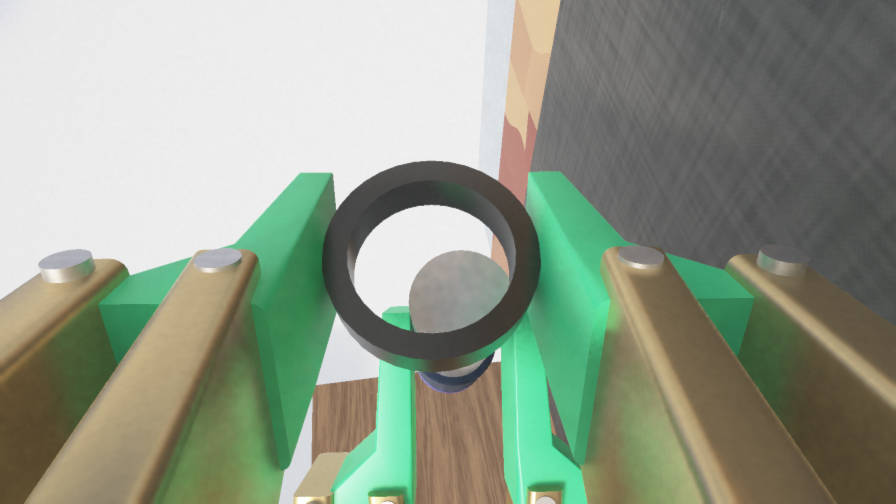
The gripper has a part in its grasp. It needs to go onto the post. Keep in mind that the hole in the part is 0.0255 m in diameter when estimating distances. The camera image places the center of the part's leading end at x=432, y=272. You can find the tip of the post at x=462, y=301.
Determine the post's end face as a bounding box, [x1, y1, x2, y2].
[409, 250, 515, 355]
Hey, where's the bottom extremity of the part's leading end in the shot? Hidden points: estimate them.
x=431, y=372
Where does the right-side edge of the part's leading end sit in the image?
x=531, y=273
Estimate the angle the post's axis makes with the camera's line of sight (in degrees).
12
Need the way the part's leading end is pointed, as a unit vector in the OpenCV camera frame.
[-0.02, 0.42, 0.91]
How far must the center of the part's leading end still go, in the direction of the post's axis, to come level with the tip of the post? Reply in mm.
Unclear from nearly end-on: roughly 12 to 24 mm. A look from the side would help.
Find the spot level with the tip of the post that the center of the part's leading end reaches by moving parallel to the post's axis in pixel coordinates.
x=432, y=297
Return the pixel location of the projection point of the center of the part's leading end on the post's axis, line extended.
x=467, y=277
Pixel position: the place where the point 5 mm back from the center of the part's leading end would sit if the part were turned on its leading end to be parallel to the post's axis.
x=431, y=264
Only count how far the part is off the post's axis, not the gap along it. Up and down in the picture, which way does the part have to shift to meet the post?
Down
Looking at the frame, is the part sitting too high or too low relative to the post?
Too high
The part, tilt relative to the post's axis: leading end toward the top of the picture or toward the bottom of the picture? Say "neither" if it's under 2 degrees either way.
down
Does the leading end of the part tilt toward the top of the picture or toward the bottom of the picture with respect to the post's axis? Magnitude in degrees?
8 degrees down
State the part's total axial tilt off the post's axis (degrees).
8
